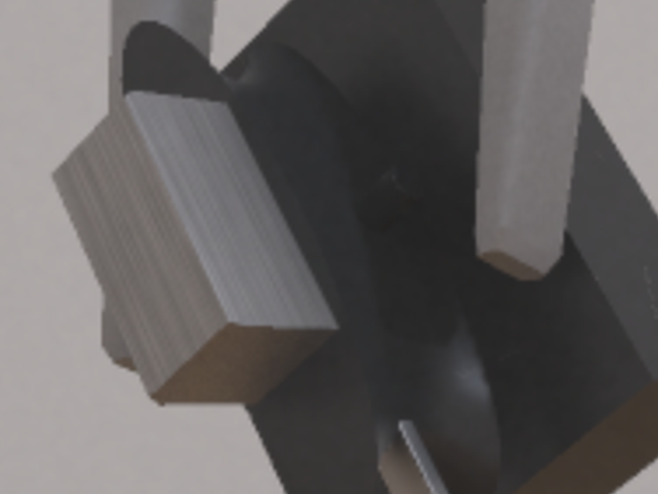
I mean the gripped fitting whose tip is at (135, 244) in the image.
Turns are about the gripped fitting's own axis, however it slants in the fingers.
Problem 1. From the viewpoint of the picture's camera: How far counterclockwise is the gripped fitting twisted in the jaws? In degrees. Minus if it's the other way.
+23
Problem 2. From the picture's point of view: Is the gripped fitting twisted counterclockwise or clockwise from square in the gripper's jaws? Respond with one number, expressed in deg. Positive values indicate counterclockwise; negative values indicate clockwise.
+23
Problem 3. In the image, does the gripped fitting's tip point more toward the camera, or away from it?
toward
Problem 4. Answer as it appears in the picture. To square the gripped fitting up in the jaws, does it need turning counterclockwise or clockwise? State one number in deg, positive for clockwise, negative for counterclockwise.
+23
